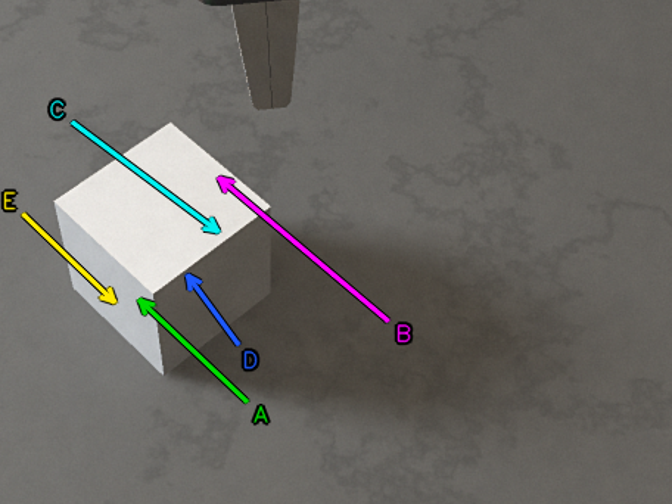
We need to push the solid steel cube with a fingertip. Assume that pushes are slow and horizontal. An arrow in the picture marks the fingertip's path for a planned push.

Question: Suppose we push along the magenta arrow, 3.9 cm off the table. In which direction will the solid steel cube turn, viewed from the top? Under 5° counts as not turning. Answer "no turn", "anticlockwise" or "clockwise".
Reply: anticlockwise
